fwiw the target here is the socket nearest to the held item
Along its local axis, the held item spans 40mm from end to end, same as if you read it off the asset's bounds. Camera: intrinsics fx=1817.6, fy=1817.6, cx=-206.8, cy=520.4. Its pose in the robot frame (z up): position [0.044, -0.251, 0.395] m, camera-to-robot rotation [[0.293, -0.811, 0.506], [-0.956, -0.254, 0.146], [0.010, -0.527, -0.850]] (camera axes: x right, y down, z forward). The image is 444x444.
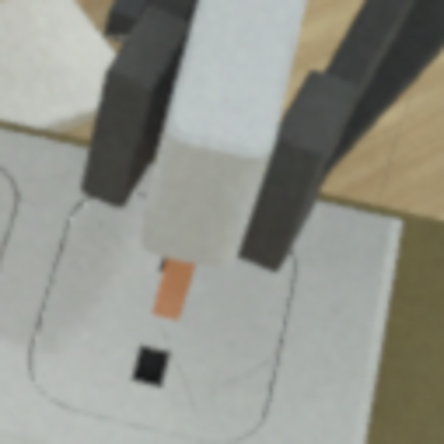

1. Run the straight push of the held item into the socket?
Yes. It's lined up and straight, so slide it straight in.
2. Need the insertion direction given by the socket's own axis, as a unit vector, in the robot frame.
[0.00, 0.00, -1.00]
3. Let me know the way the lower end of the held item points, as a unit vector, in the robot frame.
[0.00, 0.00, -1.00]
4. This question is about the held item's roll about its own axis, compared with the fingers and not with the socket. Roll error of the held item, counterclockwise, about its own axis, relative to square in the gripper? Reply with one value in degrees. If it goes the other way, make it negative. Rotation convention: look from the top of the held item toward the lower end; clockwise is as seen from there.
12
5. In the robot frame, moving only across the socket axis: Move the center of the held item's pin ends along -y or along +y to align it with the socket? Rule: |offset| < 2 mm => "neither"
neither
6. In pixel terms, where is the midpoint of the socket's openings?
[164, 311]
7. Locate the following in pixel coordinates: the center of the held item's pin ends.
[182, 247]
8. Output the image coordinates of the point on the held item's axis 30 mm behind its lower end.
[225, 101]
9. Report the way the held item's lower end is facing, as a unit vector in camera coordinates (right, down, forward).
[-0.01, 0.53, 0.85]
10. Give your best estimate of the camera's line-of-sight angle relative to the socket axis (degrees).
40 degrees
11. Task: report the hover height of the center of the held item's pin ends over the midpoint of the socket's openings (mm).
14.5 mm
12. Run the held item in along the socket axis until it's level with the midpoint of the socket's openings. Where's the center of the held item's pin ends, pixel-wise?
[164, 309]
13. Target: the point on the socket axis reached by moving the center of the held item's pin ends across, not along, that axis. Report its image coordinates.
[182, 250]
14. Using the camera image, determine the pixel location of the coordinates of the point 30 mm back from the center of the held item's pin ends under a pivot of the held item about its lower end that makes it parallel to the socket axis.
[225, 101]
